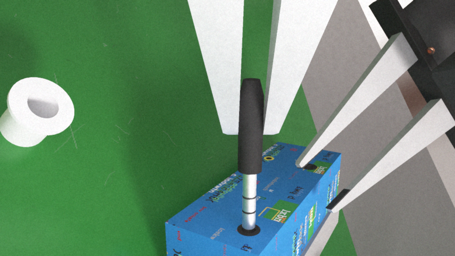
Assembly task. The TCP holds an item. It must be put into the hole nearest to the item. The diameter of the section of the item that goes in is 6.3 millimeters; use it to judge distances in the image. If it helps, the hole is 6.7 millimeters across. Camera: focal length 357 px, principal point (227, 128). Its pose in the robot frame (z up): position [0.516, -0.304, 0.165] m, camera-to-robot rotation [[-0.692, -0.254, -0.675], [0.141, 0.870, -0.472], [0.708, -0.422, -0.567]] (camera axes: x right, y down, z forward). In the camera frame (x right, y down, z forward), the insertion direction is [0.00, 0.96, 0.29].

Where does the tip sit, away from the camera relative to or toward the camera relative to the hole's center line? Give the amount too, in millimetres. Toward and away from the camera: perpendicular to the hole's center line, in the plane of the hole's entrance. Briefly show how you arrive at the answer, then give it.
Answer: Tip at (248, 227), hole at (248, 229)
Gap along the axis ≈ 1.0 mm
Pushed straight in, it lands at (248, 229)
Its miss has a component of 0.0 px toward the camera
Scale that way ≈ 1.16 px/mm
Offset = 0.0 / 1.16 = 0.0 mm
=> 0.0 mm

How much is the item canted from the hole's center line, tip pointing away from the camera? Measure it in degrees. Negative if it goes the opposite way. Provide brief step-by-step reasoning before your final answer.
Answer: Tip at (248, 227)
50 mm back along its center line: (250, 127)
If it were straight, that would be at (250, 127)
The difference has a component of 0.0 px away from the camera
At about 0.65 px/mm, that's 0.0 / 0.65 = 0.0 mm
Its rear end leans asin(0.0 / 50) = 0° that way
=> 0

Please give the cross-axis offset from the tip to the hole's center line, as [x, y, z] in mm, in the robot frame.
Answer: [-0.1, 0.0, 0.0]

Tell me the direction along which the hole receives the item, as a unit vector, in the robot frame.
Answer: [-0.44, 0.70, -0.57]

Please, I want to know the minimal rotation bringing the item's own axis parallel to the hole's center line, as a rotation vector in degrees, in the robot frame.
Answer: [0, 0, 0]
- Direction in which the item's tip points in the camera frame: [0.00, 0.96, 0.29]
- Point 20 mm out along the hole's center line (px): (249, 191)
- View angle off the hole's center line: 57°
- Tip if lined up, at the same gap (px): (248, 227)
